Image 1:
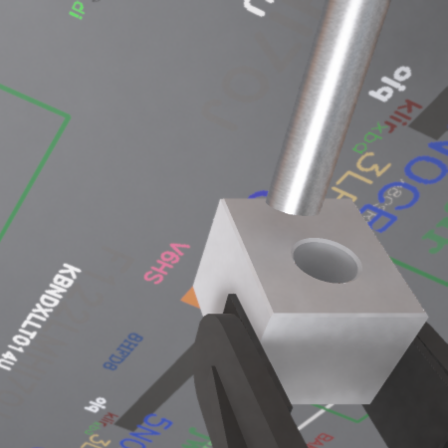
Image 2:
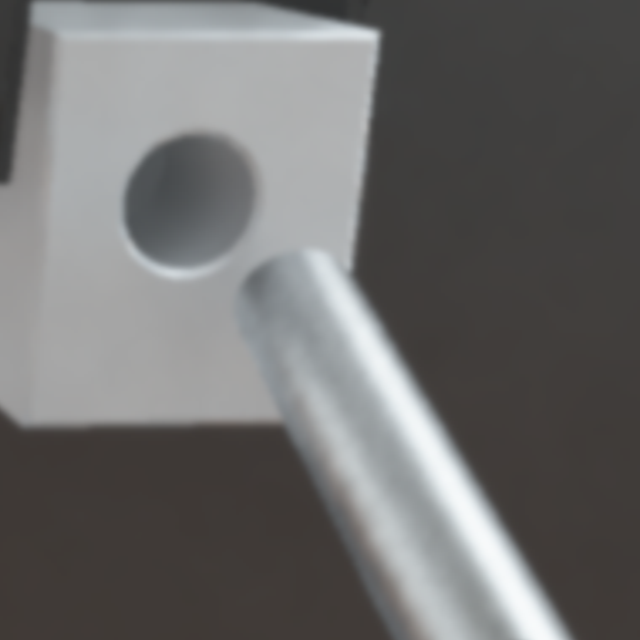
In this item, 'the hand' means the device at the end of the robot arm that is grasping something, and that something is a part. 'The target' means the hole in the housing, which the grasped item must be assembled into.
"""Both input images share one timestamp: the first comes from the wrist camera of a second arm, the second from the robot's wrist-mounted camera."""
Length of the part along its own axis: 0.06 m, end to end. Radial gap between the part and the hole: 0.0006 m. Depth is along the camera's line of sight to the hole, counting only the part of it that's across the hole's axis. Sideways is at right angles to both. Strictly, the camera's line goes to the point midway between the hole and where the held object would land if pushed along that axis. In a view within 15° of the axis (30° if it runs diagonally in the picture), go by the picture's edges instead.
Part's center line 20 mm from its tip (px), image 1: (343, 45)
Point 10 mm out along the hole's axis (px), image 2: (262, 237)
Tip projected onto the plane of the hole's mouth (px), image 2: (256, 282)
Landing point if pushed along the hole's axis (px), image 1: (280, 236)
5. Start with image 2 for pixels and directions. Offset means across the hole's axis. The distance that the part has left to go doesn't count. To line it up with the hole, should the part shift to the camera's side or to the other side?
the camera's side
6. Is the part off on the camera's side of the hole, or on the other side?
the other side
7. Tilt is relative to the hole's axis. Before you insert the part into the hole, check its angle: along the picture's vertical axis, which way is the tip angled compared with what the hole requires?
Up
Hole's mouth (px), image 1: (326, 259)
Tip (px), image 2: (293, 301)
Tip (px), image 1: (292, 206)
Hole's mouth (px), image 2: (191, 203)
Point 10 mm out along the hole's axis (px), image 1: (356, 198)
